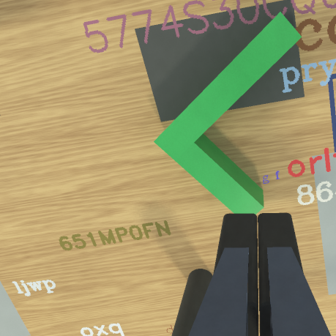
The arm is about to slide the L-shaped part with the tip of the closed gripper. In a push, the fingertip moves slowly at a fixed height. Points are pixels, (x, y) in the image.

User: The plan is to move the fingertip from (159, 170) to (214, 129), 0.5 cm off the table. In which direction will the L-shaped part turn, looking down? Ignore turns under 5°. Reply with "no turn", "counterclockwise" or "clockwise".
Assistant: no turn
